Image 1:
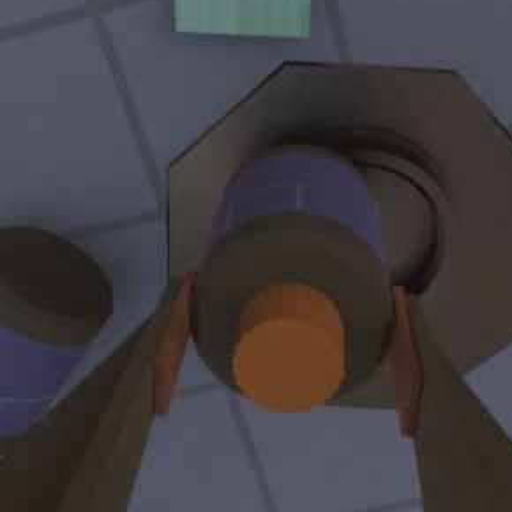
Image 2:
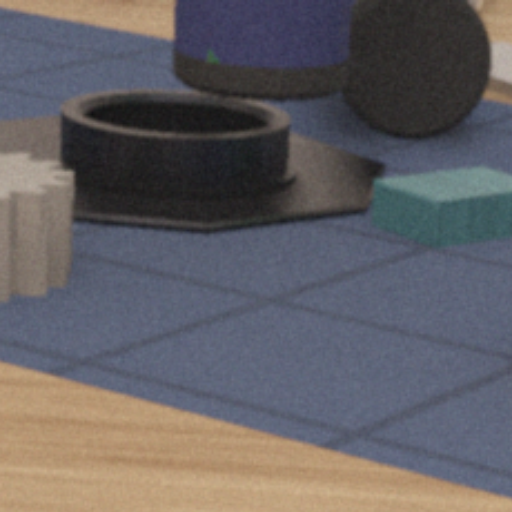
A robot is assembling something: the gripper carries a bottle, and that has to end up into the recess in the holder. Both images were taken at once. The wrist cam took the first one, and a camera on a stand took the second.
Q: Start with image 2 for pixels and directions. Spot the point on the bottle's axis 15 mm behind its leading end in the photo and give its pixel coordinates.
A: (262, 14)
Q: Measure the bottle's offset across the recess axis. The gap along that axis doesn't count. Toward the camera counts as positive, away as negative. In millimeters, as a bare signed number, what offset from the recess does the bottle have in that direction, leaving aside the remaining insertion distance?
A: -1.3
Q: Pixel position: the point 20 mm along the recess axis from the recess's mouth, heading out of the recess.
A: (179, 18)
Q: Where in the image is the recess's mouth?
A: (176, 112)
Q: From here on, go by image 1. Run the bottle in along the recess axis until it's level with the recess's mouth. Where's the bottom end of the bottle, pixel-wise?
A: (298, 206)
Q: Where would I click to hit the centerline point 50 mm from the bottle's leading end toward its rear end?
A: (290, 329)
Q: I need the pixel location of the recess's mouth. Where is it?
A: (357, 244)
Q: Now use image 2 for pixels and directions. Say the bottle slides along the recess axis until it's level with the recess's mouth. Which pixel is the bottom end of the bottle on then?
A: (258, 116)
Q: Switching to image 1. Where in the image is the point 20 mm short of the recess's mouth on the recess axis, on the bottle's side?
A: (360, 283)
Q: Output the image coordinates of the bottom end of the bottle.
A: (298, 216)
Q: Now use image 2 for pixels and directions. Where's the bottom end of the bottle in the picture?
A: (259, 85)
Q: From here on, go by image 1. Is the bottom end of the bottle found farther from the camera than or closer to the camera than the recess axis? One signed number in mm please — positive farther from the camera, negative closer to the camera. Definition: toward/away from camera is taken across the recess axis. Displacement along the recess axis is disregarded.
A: -10.5
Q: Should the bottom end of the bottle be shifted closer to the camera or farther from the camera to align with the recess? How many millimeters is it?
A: Farther, 10.5 mm
